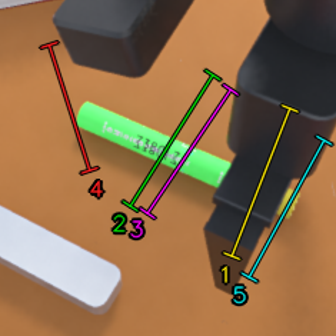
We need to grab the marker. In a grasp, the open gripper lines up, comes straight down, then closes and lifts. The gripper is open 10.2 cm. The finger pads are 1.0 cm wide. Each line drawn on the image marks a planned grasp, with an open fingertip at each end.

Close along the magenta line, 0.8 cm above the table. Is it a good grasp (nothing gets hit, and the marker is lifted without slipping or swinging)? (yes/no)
yes
